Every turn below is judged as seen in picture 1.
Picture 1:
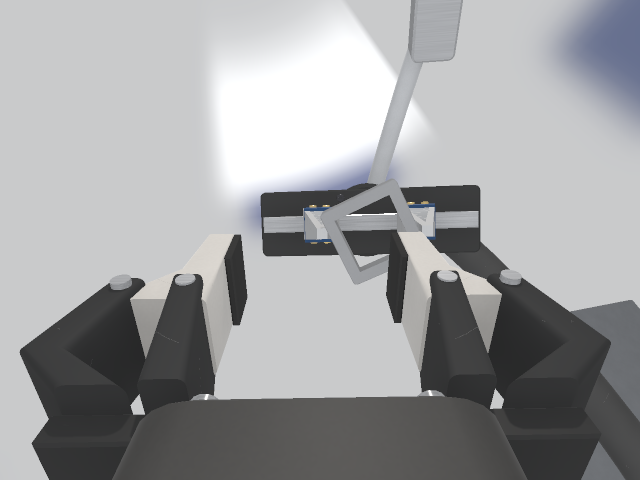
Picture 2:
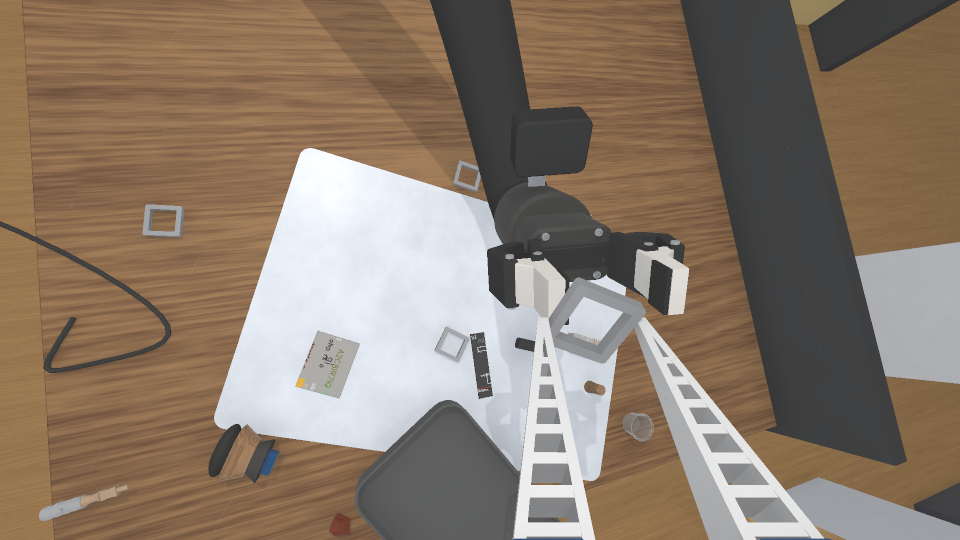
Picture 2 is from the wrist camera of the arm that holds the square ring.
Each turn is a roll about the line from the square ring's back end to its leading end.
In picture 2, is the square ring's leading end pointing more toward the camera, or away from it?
away
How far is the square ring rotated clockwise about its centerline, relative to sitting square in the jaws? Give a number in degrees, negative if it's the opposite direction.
-24
